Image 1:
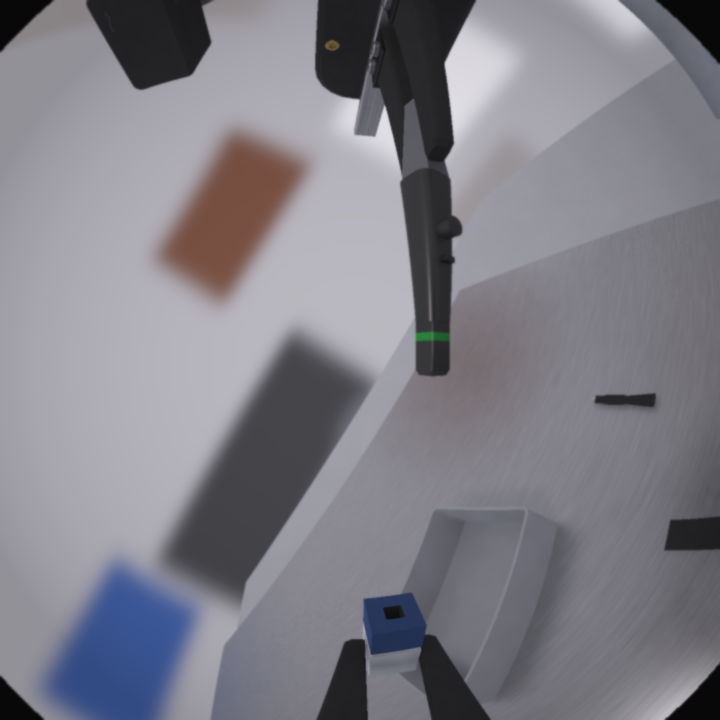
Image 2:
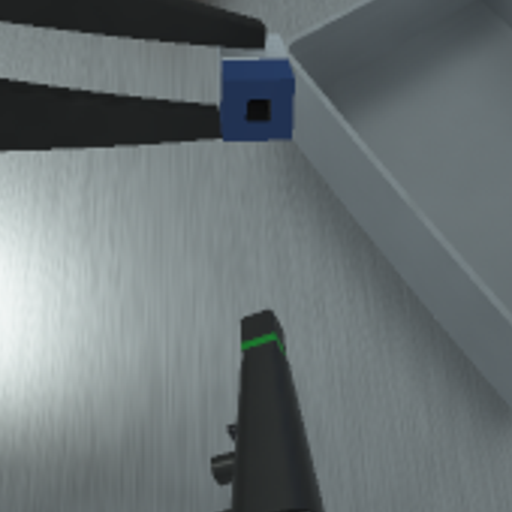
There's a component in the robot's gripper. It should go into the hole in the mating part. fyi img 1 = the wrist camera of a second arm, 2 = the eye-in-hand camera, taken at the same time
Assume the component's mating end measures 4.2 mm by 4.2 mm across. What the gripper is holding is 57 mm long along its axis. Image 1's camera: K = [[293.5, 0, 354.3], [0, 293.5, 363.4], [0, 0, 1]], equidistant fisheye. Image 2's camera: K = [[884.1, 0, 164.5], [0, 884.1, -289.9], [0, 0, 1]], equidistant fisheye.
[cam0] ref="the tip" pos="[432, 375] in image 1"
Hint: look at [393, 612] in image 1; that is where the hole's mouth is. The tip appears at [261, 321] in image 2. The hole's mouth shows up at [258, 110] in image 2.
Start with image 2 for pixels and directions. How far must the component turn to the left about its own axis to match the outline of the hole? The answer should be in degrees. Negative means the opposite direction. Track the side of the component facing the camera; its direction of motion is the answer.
-23
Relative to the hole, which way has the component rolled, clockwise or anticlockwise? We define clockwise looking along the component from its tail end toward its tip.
anticlockwise
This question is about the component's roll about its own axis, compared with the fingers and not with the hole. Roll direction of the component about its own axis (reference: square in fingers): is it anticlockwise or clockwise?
anticlockwise
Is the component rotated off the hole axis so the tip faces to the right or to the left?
right
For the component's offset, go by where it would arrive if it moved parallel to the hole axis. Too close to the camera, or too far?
Too far.
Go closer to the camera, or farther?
Closer.
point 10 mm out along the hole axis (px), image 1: [396, 585]
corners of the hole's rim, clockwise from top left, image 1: [382, 607], [400, 604], [405, 617], [386, 620]
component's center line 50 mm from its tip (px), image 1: [418, 125]
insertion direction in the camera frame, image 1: [0.00, 1.00, 0.01]
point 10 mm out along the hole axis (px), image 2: [264, 135]
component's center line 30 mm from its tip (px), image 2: [276, 499]
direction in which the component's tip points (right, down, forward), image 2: [0.04, 0.00, 1.00]
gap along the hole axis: 57 mm
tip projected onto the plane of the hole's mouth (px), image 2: [232, 125]
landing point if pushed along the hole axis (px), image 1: [410, 623]
